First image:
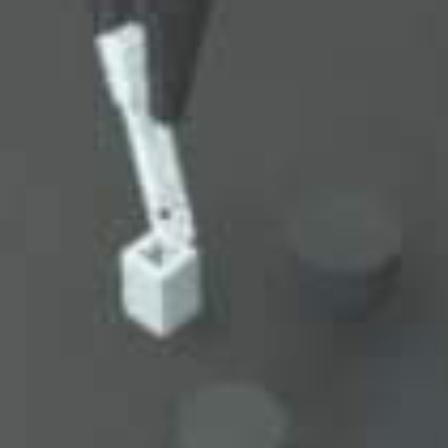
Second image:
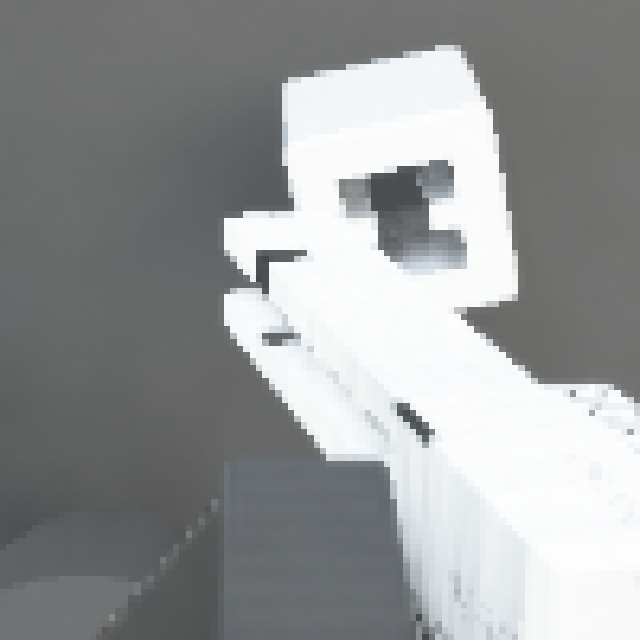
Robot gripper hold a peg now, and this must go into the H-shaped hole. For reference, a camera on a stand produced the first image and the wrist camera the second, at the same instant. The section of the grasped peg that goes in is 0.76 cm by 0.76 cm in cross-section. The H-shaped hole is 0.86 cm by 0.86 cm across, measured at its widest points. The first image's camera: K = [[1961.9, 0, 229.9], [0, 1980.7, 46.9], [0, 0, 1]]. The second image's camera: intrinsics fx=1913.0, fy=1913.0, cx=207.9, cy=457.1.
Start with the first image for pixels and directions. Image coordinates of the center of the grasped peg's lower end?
(175, 238)
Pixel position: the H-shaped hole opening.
(159, 252)
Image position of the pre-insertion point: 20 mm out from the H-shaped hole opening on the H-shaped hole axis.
(156, 196)
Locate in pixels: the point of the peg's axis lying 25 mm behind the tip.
(156, 158)
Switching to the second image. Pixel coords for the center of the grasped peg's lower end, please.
(278, 267)
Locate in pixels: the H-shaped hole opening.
(403, 224)
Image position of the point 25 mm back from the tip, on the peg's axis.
(384, 378)
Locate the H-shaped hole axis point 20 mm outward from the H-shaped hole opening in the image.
(425, 311)
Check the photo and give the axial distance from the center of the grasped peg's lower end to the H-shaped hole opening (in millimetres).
12.2
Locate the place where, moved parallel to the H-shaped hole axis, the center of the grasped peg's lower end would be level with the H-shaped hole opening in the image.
(276, 217)
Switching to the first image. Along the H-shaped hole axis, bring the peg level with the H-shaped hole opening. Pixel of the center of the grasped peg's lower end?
(177, 272)
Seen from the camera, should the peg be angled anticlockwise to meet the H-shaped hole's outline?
Yes
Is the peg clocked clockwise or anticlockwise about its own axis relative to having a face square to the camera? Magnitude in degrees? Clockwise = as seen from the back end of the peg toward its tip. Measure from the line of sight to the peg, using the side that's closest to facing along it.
Unclear from this view: probably between 12 degrees clockwise and 41 degrees anticlockwise. A closer look or another angle would help.
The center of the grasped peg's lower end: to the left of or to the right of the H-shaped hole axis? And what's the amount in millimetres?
4.5 mm right
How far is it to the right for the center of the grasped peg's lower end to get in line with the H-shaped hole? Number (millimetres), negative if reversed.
-4.5
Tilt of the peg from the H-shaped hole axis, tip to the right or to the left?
right
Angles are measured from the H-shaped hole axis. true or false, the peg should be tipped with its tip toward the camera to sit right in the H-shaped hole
false
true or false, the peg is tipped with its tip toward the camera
true
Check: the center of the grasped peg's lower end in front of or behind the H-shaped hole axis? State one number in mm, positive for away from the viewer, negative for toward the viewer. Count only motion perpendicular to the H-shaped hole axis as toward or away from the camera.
-8.4
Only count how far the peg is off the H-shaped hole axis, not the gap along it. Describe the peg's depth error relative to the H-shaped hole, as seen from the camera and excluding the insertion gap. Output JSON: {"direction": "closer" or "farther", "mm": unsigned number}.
{"direction": "closer", "mm": 8.4}
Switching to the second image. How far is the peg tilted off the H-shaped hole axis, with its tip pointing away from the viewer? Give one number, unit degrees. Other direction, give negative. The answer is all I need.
1
